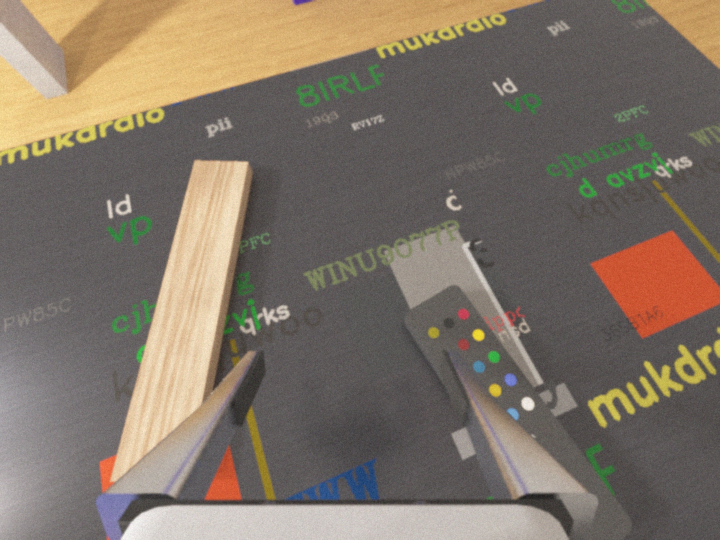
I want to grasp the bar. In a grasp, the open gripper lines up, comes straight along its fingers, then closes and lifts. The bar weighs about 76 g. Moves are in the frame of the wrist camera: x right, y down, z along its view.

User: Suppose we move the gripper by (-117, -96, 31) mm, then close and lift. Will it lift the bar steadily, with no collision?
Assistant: No.

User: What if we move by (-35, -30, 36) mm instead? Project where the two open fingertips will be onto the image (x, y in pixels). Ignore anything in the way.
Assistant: (220, 288) and (362, 288)

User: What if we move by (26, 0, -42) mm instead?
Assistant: (308, 396) and (553, 396)

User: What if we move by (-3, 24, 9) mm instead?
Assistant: (264, 405) and (430, 405)

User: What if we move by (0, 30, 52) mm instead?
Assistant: (289, 387) and (420, 387)

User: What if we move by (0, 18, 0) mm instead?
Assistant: (265, 401) and (440, 401)

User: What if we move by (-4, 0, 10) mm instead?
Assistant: (263, 355) and (427, 354)

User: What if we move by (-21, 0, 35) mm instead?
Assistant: (244, 343) and (386, 343)

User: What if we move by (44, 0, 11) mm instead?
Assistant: (363, 354) and (527, 354)
